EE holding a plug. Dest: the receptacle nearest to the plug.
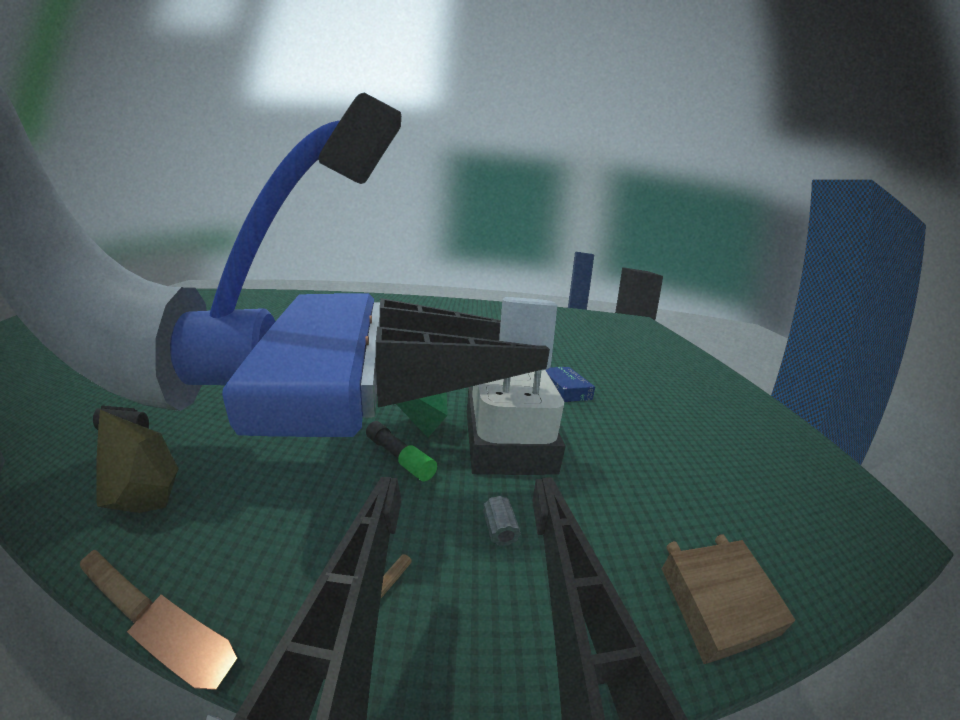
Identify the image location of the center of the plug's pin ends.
[520, 392]

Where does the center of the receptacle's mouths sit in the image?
[513, 393]

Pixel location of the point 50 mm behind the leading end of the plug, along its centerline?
[528, 314]

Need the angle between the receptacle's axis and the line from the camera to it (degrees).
66°

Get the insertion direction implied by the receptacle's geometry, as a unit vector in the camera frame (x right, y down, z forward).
[-0.08, 0.94, 0.34]

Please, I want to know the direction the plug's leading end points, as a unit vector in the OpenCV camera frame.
[-0.07, 0.97, 0.24]

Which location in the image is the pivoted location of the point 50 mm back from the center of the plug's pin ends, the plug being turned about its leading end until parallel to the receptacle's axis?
[530, 315]

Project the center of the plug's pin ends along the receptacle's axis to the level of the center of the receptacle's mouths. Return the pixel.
[519, 399]

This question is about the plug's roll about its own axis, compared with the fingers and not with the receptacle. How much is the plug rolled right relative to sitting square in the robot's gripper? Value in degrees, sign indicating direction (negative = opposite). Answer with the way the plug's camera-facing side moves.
-12

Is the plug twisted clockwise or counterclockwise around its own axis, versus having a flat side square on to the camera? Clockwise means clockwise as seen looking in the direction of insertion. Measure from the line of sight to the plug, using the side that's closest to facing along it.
counterclockwise

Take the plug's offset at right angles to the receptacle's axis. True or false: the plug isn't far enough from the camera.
True

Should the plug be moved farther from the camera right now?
Yes

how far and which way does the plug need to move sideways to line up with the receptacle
4.4 mm left

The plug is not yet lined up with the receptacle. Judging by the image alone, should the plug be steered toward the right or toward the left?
Toward the left

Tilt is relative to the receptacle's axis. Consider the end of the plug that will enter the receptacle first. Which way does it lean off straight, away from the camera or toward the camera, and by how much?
Toward the camera, 6°

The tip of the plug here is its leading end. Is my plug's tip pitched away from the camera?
No.
